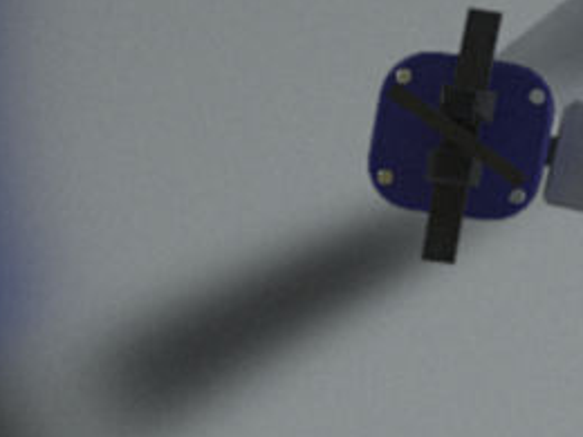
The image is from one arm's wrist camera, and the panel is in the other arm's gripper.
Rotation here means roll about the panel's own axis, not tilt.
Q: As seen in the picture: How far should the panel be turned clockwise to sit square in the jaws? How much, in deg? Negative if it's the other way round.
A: -27
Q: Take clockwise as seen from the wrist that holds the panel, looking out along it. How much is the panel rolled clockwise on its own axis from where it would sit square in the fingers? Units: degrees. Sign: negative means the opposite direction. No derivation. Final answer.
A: -27
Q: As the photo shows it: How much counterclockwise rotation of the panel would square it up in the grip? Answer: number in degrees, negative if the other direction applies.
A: 27
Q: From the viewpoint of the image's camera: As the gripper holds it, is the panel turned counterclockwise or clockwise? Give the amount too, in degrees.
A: Clockwise, 27°
